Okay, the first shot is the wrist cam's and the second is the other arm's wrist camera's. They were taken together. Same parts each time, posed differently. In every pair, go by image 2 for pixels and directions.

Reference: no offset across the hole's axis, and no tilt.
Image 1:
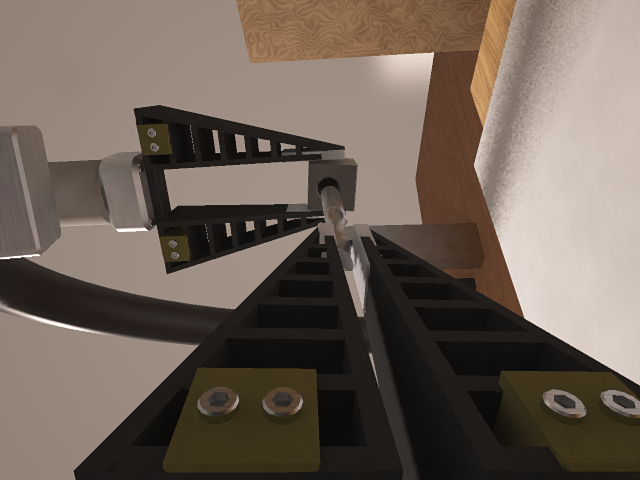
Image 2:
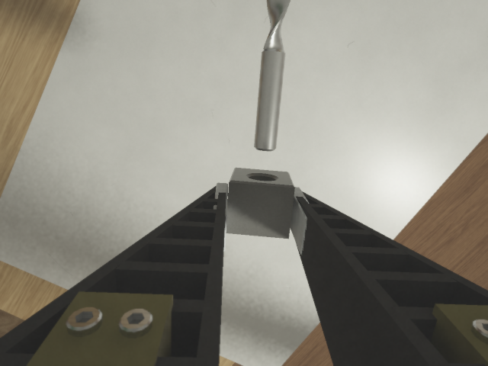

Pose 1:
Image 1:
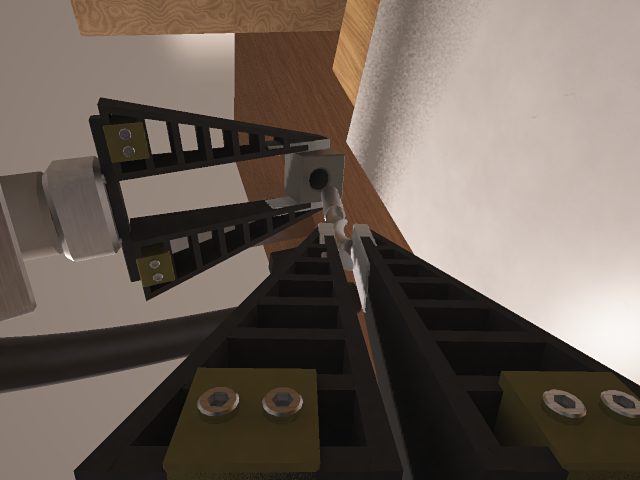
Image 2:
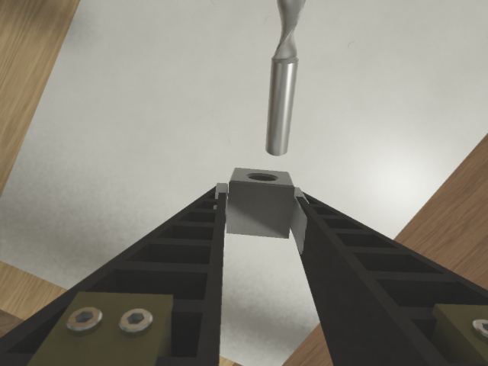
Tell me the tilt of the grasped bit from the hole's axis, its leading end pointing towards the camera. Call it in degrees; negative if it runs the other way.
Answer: -26

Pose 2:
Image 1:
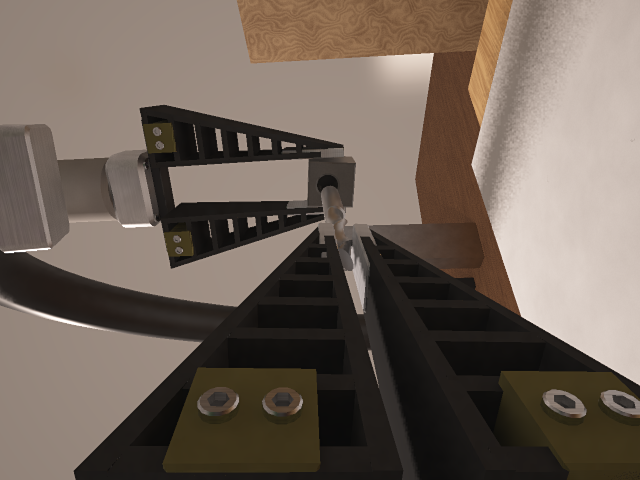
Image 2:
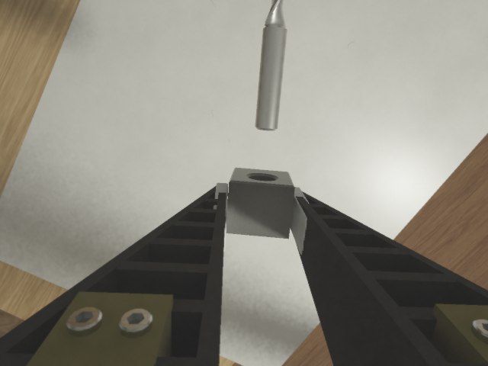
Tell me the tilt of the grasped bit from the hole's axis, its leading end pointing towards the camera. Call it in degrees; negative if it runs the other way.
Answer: 0

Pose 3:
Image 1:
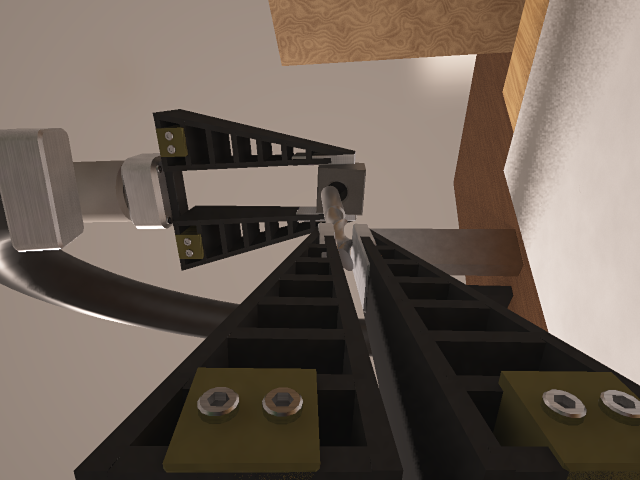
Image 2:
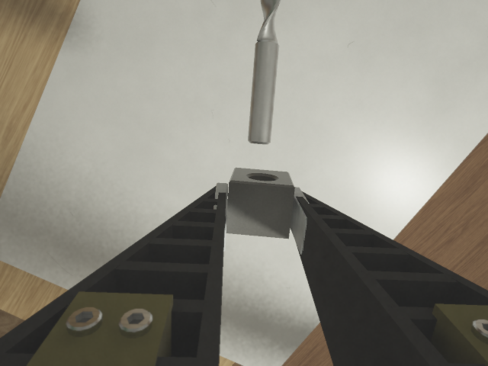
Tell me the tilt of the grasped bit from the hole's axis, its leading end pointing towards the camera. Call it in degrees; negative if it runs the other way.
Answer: 5

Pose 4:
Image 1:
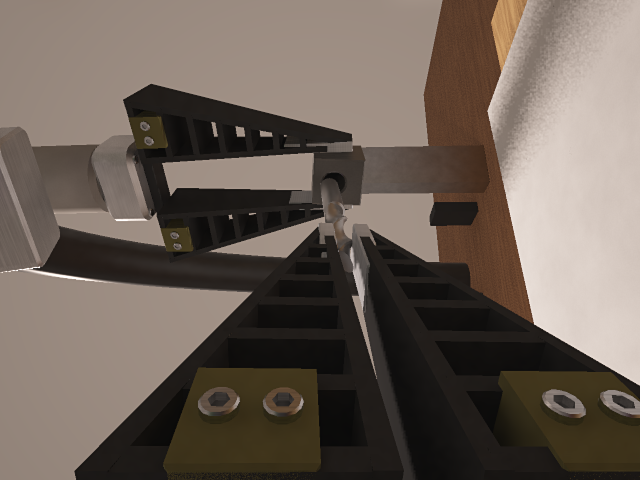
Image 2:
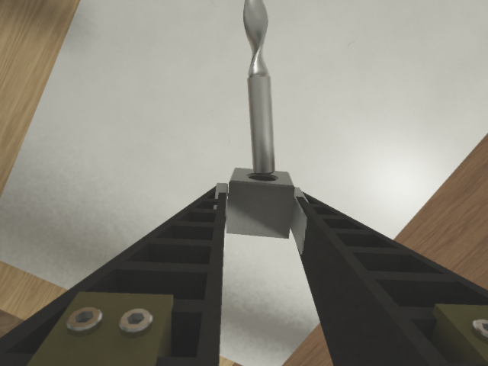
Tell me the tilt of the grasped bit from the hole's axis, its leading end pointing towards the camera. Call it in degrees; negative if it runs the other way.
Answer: 0

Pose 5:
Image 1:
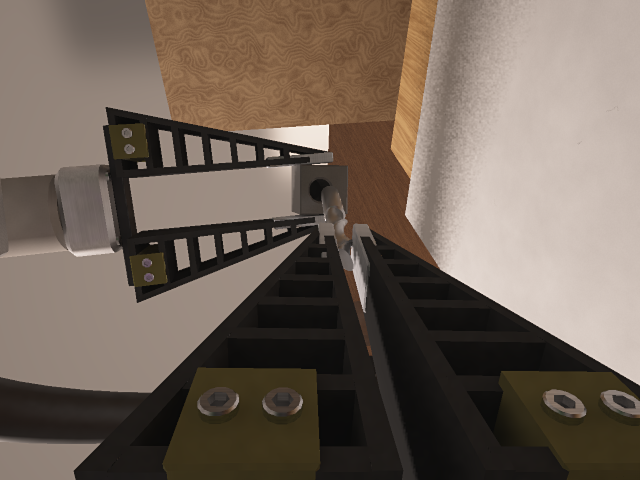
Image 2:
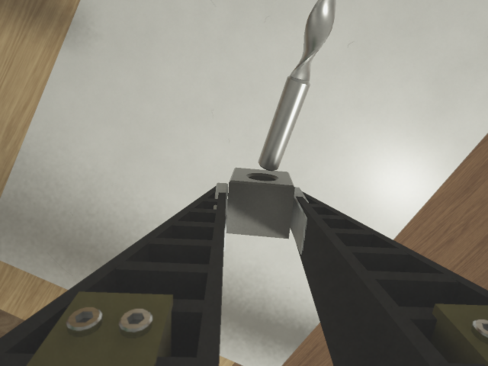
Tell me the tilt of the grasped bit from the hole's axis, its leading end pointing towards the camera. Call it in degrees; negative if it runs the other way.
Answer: -13
